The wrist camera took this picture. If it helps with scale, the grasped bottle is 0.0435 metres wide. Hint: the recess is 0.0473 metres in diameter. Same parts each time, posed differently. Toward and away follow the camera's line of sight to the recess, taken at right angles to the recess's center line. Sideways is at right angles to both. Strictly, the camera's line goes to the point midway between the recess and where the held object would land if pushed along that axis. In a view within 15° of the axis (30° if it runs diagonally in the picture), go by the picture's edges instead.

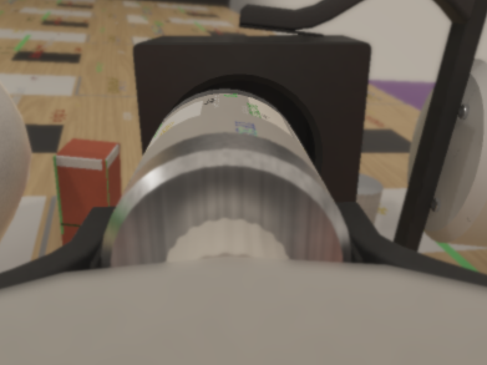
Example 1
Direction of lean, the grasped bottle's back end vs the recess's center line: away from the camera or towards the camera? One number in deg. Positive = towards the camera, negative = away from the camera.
1

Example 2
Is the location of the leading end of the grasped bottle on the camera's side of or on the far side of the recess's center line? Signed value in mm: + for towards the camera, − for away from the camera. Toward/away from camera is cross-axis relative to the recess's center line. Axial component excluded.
0
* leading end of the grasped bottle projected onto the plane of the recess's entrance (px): x=226, y=156
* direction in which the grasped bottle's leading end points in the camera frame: [-0.04, -0.41, 0.91]
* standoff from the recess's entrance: 7 mm

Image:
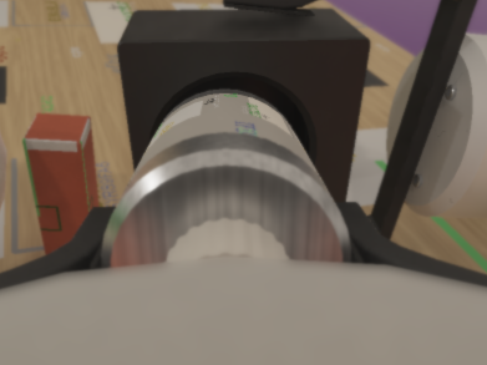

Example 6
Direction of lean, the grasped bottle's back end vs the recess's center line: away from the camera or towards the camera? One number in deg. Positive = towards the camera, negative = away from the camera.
11
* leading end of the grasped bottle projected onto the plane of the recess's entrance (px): x=224, y=156
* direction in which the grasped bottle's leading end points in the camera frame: [-0.04, -0.41, 0.91]
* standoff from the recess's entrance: 4 mm

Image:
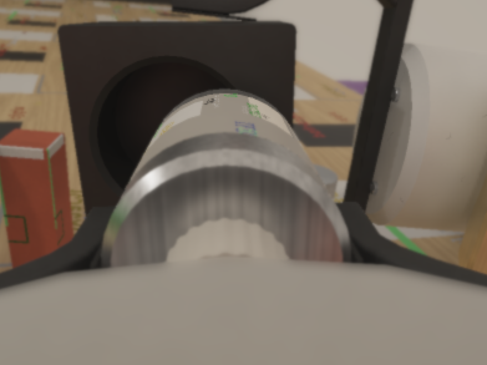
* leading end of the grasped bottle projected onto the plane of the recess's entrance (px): x=225, y=154
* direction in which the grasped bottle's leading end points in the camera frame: [-0.04, -0.41, 0.91]
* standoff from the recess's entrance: 10 mm

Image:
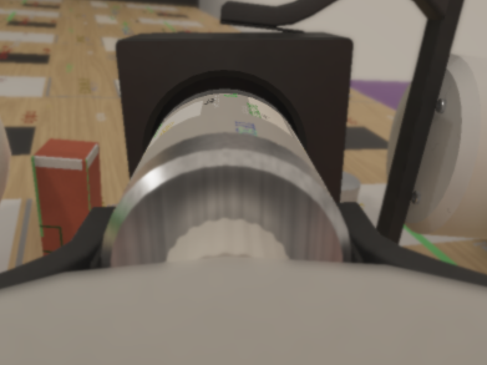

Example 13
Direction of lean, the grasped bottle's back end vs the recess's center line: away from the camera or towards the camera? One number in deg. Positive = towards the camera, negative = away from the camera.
0

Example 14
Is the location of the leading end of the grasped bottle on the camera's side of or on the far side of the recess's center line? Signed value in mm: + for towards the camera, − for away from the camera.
0
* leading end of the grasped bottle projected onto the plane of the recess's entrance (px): x=225, y=156
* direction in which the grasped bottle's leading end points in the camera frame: [-0.04, -0.41, 0.91]
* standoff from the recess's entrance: 8 mm

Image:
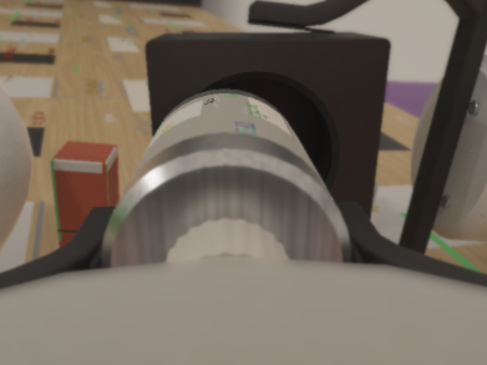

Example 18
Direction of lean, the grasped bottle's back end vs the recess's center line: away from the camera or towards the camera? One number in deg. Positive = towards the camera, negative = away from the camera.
0
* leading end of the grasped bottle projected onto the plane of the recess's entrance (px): x=225, y=160
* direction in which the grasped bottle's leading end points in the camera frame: [-0.04, -0.41, 0.91]
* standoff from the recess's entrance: 3 mm

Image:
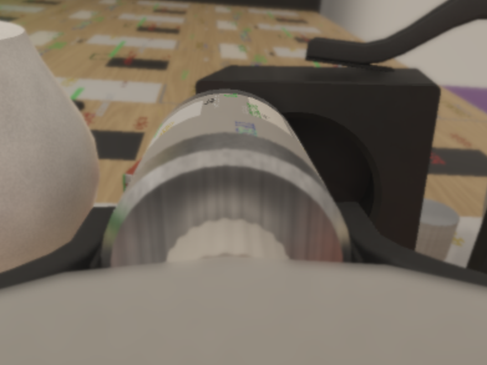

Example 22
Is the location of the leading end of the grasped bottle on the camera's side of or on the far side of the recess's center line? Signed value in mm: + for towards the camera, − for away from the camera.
1
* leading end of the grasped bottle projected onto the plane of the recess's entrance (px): x=229, y=158
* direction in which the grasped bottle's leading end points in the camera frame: [-0.04, -0.41, 0.91]
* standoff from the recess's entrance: 5 mm

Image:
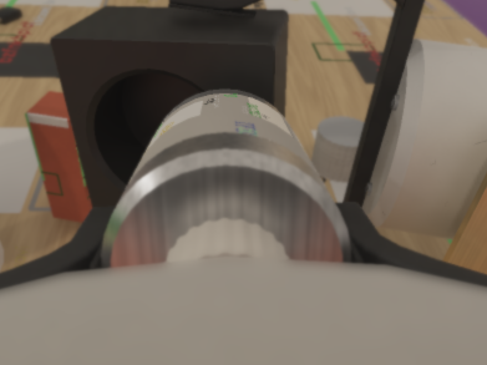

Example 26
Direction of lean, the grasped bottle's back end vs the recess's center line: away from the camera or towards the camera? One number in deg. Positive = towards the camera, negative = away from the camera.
17

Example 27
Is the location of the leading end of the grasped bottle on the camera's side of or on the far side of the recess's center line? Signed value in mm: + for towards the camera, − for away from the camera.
15
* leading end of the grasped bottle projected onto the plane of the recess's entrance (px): x=234, y=142
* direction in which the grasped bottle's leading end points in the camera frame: [-0.04, -0.41, 0.91]
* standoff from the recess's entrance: 13 mm
